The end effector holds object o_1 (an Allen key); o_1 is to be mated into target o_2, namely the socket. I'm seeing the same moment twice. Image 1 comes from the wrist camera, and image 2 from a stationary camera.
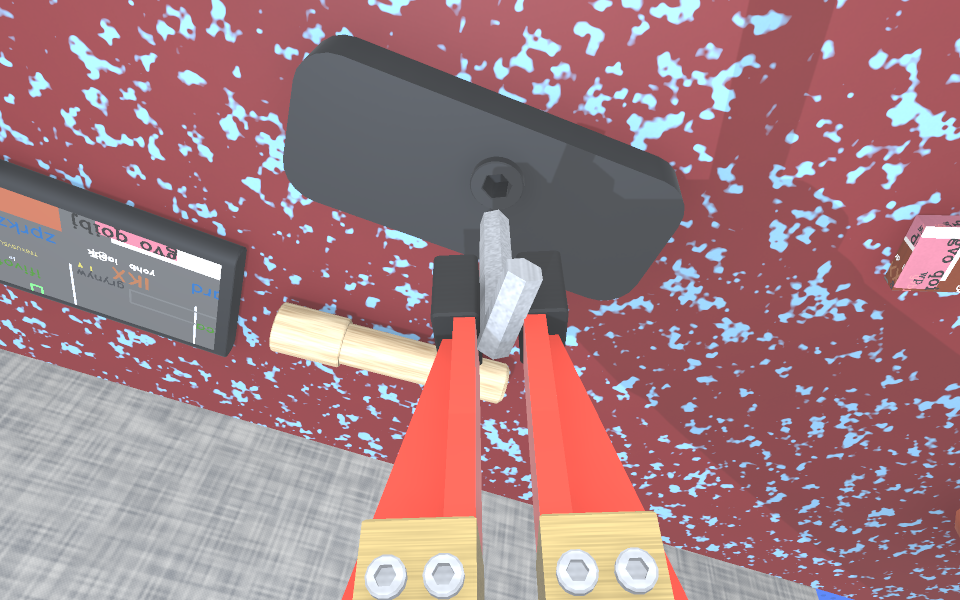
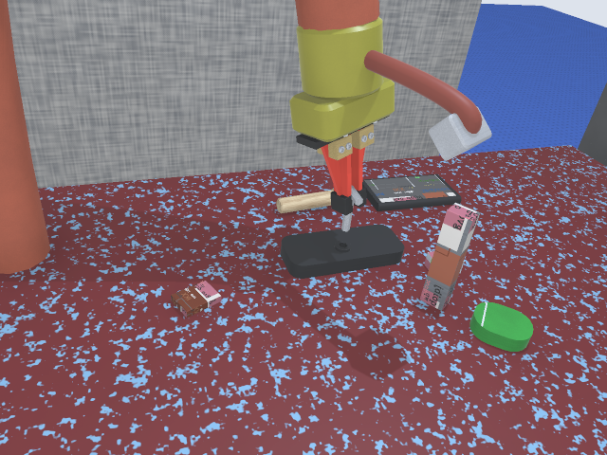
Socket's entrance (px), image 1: (496,186)
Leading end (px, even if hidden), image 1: (494,221)
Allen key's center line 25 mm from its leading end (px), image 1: (496,274)
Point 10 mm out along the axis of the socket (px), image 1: (493,205)
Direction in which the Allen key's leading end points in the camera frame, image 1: [0.00, -0.60, 0.80]
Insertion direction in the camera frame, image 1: [0.12, -0.66, 0.75]
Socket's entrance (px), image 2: (343,244)
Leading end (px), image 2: (345,229)
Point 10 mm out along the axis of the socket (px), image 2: (344,236)
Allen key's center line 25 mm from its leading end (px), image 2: (348,209)
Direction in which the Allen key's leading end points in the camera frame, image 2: [-0.05, 0.74, 0.67]
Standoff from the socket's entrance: 19.0 mm
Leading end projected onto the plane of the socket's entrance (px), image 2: (342,245)
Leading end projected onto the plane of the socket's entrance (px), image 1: (500,185)
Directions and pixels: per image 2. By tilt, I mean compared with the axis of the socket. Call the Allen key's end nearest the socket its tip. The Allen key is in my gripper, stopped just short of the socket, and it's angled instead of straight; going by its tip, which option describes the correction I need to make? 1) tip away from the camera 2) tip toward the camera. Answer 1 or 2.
2
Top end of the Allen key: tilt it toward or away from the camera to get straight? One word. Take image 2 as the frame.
away
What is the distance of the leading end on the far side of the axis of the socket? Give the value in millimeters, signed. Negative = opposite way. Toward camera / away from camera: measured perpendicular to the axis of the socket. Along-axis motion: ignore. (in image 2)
-1.3
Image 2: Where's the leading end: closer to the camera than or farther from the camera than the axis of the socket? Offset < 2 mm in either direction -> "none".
none
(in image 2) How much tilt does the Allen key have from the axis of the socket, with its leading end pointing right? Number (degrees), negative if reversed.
1
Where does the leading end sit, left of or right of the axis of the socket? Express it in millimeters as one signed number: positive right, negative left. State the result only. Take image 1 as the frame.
1.1
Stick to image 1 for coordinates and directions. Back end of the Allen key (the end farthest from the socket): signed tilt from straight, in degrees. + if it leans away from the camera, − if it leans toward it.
-5°
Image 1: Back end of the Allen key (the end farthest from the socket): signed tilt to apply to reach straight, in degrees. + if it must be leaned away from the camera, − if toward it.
5°
